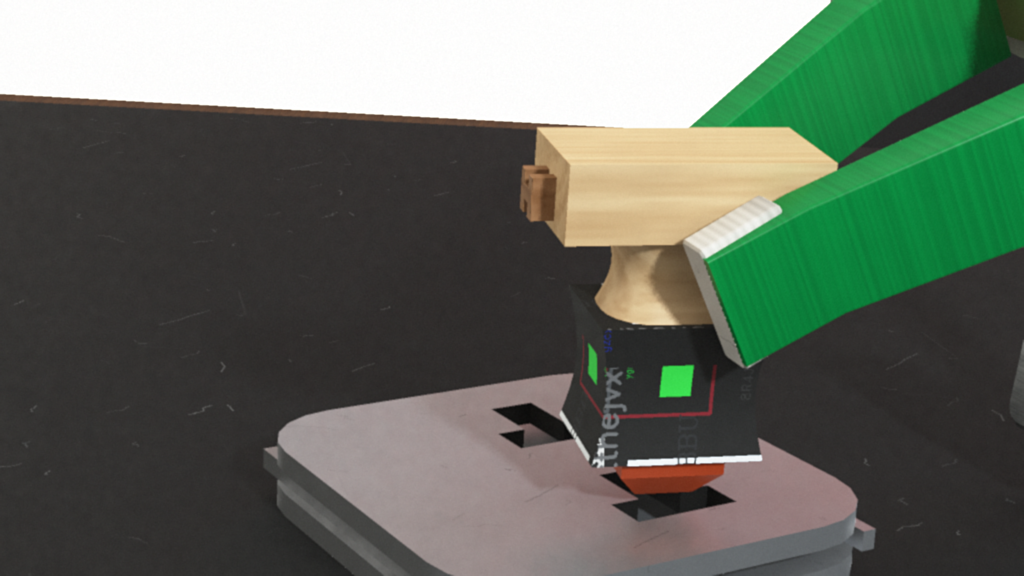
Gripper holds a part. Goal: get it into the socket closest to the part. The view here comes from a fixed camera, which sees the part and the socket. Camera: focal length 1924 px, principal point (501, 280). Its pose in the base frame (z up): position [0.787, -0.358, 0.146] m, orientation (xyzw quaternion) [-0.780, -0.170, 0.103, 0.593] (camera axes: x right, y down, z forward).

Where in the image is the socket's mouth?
(653, 490)

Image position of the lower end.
(654, 480)

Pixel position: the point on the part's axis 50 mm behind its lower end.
(676, 236)

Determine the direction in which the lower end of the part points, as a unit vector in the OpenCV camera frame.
[-0.06, 0.94, 0.33]

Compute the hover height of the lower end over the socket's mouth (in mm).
3.0 mm

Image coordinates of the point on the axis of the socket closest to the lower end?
(654, 476)

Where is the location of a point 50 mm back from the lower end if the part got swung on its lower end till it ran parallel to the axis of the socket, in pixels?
(671, 232)

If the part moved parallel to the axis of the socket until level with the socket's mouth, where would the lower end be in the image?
(653, 494)

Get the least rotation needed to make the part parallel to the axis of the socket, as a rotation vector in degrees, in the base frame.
[-3, -2, 0]

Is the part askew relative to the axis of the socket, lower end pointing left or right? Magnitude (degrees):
Left, 1°

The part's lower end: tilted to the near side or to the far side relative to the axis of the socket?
Far side

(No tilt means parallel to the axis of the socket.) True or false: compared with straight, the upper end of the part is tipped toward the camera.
True

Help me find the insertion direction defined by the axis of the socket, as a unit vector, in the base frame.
[0.00, 0.00, -1.00]

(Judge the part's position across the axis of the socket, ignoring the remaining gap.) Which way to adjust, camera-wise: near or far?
Far.

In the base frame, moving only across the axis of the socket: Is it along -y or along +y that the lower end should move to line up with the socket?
+y

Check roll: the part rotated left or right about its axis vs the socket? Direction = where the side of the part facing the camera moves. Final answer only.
Left

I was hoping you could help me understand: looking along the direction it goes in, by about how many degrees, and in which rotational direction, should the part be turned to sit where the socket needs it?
18° counterclockwise

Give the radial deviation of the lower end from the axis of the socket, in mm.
1.8 mm
